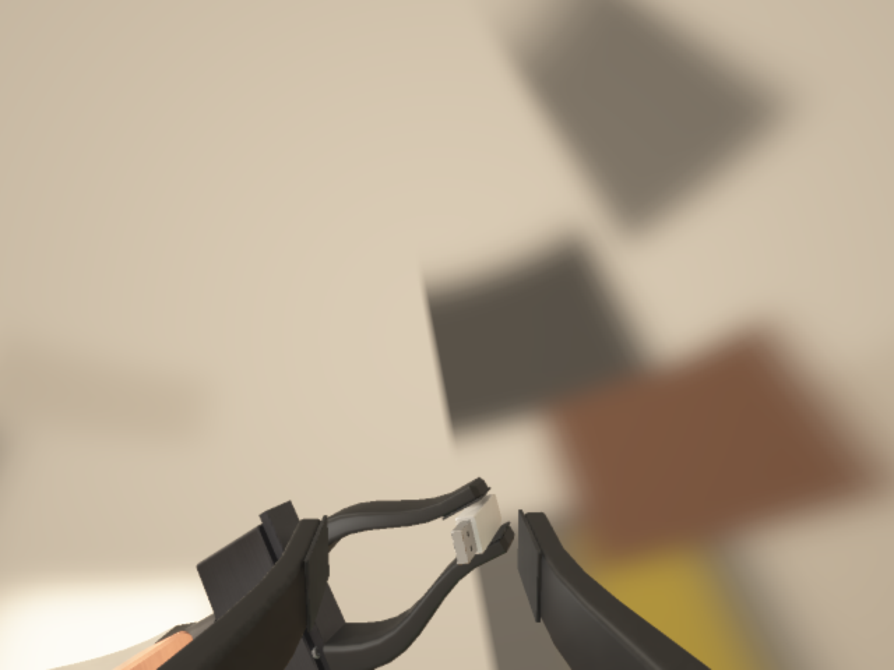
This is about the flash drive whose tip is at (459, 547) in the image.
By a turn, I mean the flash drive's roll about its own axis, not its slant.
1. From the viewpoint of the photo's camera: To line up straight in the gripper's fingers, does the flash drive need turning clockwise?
No
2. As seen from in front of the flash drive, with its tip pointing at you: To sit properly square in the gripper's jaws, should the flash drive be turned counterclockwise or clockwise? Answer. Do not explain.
Counterclockwise
